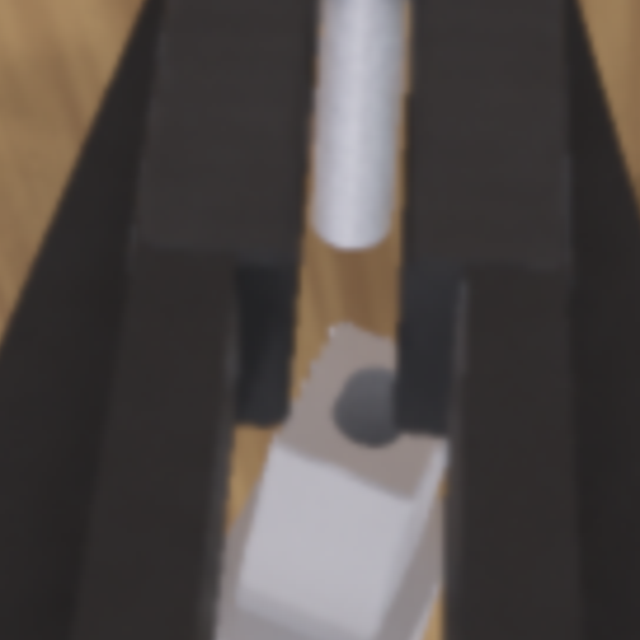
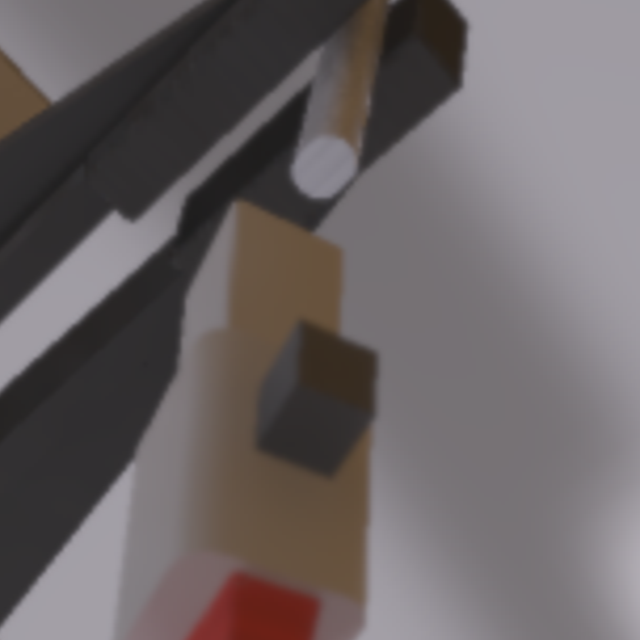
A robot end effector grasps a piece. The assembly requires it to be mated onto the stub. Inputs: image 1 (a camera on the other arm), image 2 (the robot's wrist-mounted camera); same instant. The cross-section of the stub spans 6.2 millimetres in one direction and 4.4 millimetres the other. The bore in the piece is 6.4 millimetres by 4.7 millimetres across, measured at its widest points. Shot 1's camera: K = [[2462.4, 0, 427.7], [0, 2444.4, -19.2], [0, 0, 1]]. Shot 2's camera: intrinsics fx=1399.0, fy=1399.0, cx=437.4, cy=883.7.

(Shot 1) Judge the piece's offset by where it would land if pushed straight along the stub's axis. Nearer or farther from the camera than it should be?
nearer
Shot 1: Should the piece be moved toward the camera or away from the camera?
away from the camera
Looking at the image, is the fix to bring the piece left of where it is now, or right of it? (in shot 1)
The fix is to bring it left.
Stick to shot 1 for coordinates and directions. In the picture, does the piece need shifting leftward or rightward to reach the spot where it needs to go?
It needs shifting leftward.
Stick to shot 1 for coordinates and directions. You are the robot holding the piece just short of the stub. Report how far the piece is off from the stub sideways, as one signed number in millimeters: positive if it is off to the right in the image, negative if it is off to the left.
+2.1 mm
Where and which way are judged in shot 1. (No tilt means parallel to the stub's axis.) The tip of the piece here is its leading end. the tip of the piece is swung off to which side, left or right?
right
